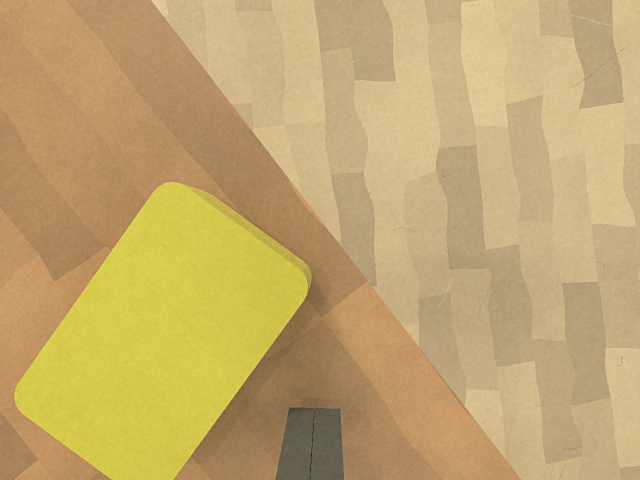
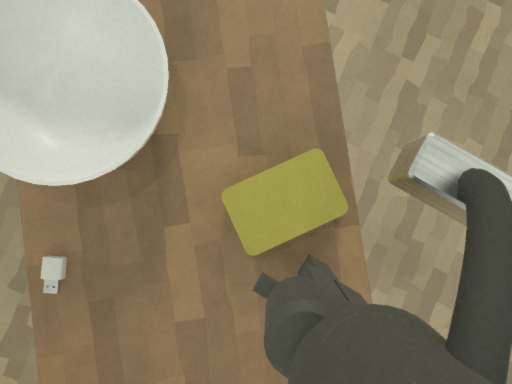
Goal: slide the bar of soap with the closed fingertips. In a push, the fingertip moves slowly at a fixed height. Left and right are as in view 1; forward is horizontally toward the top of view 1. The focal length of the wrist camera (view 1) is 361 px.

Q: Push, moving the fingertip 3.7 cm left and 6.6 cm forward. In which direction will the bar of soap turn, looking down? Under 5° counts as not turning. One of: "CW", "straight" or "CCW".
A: CCW
